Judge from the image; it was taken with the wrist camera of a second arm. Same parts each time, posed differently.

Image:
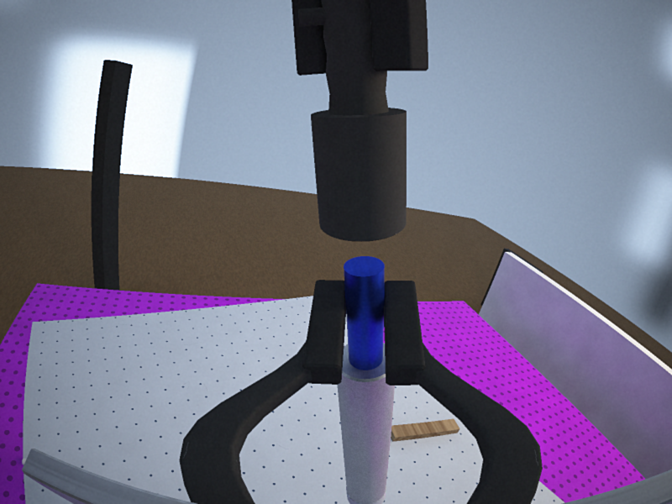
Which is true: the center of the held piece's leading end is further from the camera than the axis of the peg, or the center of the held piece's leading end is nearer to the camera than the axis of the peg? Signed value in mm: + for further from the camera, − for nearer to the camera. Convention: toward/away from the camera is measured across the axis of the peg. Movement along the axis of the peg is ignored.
0.0
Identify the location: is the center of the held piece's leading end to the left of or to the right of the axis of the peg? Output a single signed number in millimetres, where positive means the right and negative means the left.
0.0
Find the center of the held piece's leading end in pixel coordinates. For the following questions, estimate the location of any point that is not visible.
(362, 223)
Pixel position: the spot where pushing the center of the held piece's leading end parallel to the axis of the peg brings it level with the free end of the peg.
(364, 265)
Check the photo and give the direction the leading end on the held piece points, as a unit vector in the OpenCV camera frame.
[0.06, 0.88, 0.46]

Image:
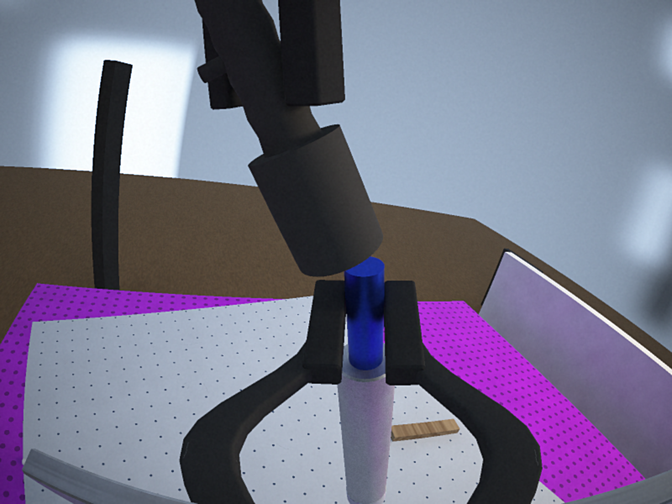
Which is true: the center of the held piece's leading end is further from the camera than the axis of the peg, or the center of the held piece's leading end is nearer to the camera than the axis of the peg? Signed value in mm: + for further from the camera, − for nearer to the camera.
-5.8
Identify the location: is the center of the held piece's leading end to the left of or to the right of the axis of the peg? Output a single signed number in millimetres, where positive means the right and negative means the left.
-5.0
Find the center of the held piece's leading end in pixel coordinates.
(340, 250)
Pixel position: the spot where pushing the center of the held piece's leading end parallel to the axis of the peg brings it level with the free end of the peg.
(342, 280)
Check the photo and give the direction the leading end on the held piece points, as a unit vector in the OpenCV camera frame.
[0.37, 0.83, 0.41]
